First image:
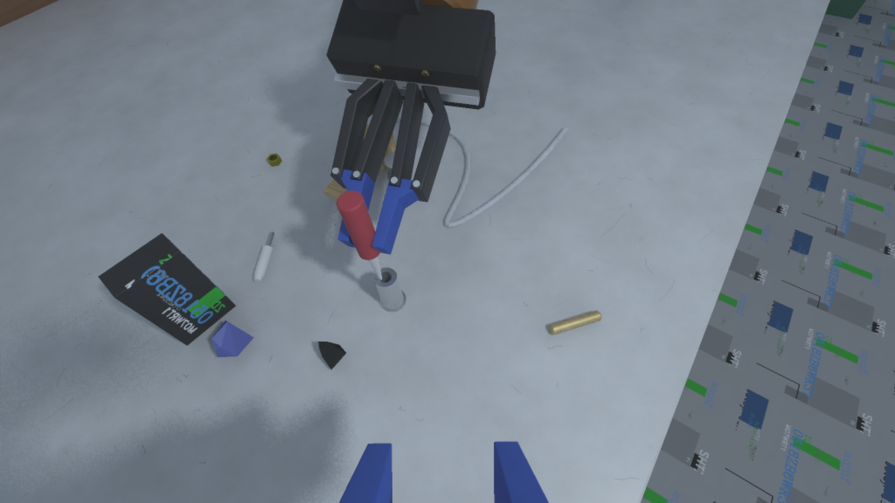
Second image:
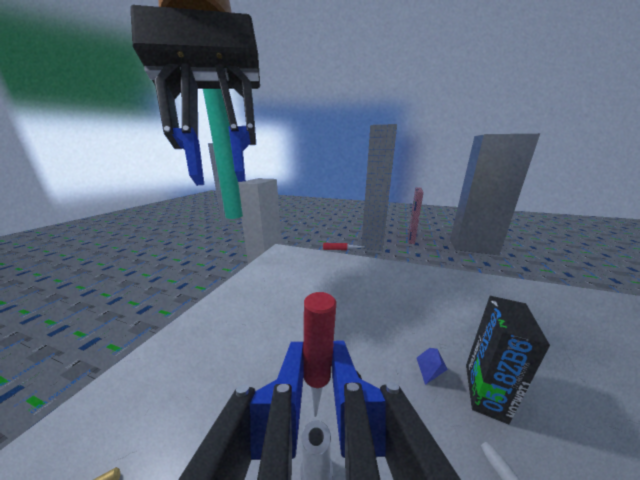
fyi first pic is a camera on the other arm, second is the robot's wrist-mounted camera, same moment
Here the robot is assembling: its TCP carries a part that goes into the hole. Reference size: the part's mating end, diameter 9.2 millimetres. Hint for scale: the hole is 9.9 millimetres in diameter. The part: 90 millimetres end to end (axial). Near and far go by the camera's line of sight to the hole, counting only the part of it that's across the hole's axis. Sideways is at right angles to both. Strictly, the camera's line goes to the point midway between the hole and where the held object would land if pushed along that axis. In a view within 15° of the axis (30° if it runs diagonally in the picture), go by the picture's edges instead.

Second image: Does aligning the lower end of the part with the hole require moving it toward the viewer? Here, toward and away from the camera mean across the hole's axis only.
yes

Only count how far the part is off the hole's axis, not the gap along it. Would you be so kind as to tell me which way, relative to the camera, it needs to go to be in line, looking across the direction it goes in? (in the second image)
Toward the camera

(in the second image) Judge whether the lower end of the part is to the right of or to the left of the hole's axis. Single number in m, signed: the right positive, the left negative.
0.000

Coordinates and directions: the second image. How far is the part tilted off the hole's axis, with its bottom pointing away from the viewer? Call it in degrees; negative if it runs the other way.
1

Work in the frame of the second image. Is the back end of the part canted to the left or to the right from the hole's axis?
right

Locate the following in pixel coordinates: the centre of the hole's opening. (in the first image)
[385, 277]

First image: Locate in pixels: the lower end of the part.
[381, 278]

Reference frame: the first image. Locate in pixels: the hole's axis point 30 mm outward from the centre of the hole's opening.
[378, 256]

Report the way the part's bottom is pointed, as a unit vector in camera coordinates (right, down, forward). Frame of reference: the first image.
[0.08, 0.57, 0.82]

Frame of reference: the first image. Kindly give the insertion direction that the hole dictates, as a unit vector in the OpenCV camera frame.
[0.04, 0.55, 0.83]

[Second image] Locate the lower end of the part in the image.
[315, 415]

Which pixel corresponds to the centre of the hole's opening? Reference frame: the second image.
[316, 436]

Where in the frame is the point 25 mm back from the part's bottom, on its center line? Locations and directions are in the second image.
[316, 389]

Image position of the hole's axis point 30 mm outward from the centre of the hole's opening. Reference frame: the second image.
[315, 405]

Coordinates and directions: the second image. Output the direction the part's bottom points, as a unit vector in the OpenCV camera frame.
[-0.03, 0.92, 0.39]

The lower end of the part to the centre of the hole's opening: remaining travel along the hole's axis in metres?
0.009 m

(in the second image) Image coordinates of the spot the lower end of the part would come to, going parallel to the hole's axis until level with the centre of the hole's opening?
[315, 424]

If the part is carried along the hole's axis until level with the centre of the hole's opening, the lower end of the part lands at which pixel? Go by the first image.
[383, 284]

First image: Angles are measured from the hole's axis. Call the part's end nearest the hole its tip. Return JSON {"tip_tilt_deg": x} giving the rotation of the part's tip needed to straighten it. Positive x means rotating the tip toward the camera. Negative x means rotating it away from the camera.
{"tip_tilt_deg": -2}

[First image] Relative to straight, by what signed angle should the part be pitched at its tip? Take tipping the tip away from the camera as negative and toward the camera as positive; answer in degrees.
-2°
